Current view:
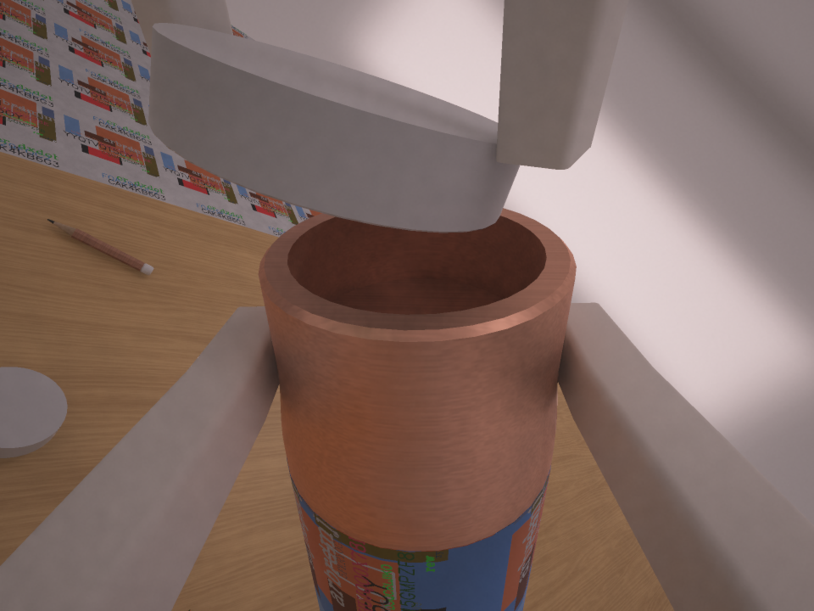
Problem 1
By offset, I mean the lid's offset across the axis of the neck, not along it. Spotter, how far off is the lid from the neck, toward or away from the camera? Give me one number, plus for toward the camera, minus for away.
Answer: -8.9 mm

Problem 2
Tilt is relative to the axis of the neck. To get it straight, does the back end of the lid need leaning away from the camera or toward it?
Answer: Toward the camera

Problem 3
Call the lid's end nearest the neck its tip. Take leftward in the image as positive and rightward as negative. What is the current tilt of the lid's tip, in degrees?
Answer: 18.0°

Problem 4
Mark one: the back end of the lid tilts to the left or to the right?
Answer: right

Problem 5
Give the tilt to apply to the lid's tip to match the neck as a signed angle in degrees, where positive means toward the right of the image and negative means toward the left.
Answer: +18.0°

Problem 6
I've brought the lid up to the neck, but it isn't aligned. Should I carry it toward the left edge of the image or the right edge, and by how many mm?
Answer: The right edge, 12.0 mm

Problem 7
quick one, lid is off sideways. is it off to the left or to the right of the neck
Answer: to the left

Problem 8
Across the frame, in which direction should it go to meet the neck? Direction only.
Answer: right
